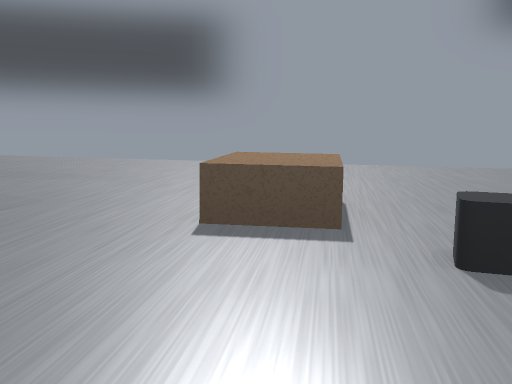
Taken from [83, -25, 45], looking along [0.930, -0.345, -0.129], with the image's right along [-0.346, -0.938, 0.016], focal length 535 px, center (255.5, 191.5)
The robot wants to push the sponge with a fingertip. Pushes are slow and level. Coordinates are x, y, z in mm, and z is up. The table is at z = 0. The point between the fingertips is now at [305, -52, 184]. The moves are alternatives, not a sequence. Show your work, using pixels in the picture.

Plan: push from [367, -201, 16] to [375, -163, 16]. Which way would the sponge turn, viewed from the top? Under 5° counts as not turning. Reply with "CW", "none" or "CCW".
Center of mass: [279, 183]
Path: [363, 172] to [303, 172]
Looking along the push, its line passes 38 mm right of the center of mass.
Pushing on the right turns it counterclockwise.
Answer: CCW

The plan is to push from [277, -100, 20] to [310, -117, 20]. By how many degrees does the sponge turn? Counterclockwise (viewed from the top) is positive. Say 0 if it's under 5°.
Center of mass: [279, 183]
Path: [263, 188] to [272, 179]
The line of the push goes through the center of mass.
That leaves almost no lever to turn it.
Answer: 0
